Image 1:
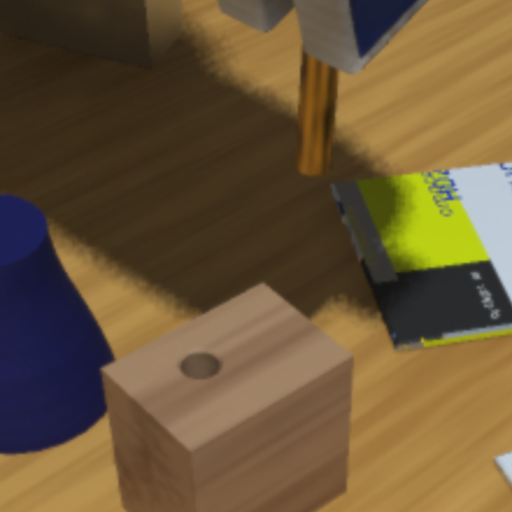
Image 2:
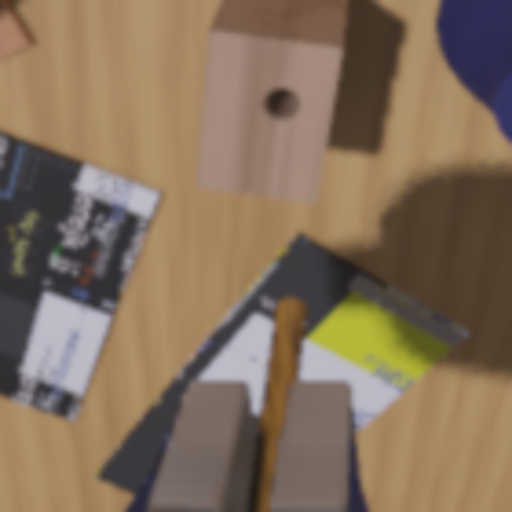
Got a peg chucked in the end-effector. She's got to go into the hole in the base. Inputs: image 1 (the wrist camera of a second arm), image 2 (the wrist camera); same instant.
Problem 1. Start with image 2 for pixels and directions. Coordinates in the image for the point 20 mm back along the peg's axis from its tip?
(281, 386)
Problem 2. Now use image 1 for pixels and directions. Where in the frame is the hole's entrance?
(200, 363)
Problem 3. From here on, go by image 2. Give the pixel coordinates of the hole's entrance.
(282, 105)
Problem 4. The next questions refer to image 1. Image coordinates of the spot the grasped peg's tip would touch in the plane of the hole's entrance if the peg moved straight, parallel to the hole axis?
(311, 267)
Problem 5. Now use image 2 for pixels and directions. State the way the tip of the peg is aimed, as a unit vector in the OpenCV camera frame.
[0.02, -0.70, 0.72]
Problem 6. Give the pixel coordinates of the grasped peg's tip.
(291, 308)
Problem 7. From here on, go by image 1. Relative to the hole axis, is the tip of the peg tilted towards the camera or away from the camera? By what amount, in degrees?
1 degree towards
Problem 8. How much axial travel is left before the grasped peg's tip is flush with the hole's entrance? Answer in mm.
22.1 mm
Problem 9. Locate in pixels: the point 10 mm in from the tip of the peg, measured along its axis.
(316, 117)
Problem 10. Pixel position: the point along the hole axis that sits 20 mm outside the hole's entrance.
(193, 273)
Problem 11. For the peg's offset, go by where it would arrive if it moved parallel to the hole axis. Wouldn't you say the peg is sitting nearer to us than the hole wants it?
No
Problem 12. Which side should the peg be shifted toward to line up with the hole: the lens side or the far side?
the lens side
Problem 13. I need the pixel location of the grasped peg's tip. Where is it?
(313, 168)
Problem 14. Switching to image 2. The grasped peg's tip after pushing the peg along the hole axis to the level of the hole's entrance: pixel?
(299, 239)
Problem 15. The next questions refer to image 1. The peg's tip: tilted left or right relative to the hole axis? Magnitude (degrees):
3 degrees left
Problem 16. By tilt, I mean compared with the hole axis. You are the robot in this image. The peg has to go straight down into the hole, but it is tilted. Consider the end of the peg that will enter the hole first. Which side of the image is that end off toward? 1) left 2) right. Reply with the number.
1
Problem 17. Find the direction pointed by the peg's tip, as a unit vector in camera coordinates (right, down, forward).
[-0.12, 0.65, 0.75]
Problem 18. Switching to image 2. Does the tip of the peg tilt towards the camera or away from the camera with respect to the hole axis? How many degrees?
3 degrees towards
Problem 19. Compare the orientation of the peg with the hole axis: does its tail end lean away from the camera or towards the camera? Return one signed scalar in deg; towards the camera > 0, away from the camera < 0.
-3
